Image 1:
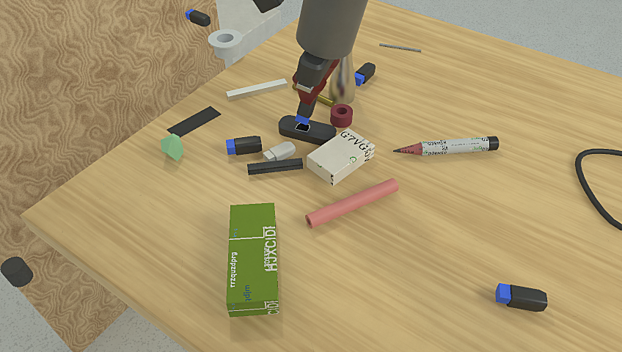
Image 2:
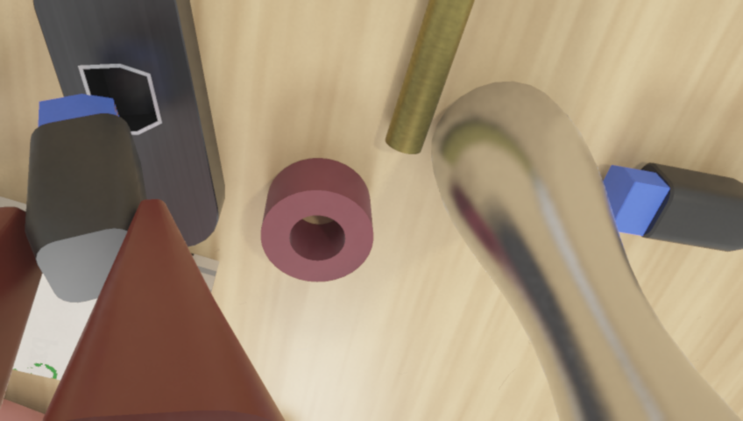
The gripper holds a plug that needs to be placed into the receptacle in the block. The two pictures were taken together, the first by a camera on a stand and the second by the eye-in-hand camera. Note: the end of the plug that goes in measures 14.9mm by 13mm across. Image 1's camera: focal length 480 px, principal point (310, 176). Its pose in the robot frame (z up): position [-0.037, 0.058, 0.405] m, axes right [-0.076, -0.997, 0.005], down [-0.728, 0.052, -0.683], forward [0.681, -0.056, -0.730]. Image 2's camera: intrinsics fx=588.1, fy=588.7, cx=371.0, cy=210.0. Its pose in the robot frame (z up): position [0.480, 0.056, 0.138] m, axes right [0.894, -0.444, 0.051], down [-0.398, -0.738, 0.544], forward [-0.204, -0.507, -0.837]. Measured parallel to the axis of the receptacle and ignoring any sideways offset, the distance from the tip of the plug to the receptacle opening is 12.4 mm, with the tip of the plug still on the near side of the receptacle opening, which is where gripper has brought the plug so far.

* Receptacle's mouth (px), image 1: (303, 126)
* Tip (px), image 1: (302, 121)
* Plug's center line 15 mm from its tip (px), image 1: (305, 110)
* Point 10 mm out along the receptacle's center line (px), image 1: (303, 120)
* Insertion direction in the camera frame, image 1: [-0.01, 0.68, 0.73]
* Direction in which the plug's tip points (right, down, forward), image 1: [-0.28, 0.80, 0.53]
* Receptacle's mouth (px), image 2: (122, 100)
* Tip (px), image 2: (87, 125)
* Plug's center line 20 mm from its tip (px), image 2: (90, 185)
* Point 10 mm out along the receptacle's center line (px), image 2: (108, 119)
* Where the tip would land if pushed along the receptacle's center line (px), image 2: (106, 102)
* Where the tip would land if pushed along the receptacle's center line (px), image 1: (302, 128)
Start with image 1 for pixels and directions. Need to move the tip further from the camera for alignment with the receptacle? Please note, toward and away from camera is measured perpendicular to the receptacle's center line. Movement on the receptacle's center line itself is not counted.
Yes
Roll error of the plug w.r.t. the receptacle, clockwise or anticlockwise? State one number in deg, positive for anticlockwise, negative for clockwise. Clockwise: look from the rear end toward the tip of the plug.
0
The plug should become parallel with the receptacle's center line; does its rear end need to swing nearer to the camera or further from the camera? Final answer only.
Nearer
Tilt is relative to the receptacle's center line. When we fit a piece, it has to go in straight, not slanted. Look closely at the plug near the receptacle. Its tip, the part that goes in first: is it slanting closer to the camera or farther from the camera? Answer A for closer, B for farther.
A
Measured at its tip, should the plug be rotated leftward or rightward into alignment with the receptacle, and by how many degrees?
Rightward, 16°
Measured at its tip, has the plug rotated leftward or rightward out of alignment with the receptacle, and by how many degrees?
Leftward, 16°
